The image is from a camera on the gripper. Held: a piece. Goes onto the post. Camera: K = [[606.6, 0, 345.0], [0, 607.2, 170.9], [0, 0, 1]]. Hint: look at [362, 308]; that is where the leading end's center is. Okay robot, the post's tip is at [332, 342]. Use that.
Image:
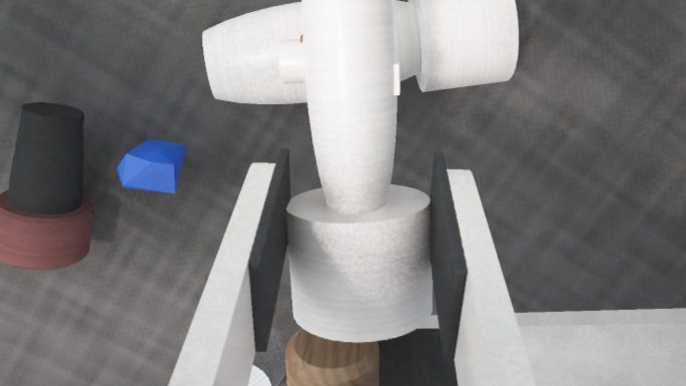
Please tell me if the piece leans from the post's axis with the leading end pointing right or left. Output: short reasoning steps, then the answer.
Leading end at [362, 308]
50 mm back along its center line: [351, 78]
If it were straight, that would be at [362, 86]
The difference has a component of 9.9 px left
At about 5.16 px/mm, that's 9.9 / 5.16 = 1.9 mm
Its tail end leans asin(1.9 / 50) = 2° that way, so its leading end points right
Answer: Right

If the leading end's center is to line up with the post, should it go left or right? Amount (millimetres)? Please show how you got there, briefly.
Leading end at [362, 308], post at [332, 342]
Gap along the axis ≈ 7.7 mm
Pushed straight on, it lands at [362, 337]
Its miss has a component of 30.5 px right
Scale that way ≈ 4.48 px/mm
Offset = 30.5 / 4.48 = 6.8 mm
Answer: 6.8 mm left

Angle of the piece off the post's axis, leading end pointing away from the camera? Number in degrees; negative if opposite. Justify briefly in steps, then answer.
If it were straight, the piece would be seen about 54° from end-on
It's seen about 64° from end-on
Its tail end leans 64 - 54 = 10° away from the camera, so its leading end points towards the camera
Answer: -10

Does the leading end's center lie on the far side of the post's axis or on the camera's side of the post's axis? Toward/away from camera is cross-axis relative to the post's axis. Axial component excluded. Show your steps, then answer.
Leading end at [362, 308], post at [332, 342]
Gap along the axis ≈ 7.7 mm
Pushed straight on, it lands at [362, 337]
Its miss has a component of 4.8 px away from the camera
Scale that way ≈ 2.91 px/mm
Offset = 4.8 / 2.91 = 1.6 mm
Answer: Far side
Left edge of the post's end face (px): [294, 342]
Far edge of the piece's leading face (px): [361, 280]
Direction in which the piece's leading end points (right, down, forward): [0.05, 0.97, 0.22]
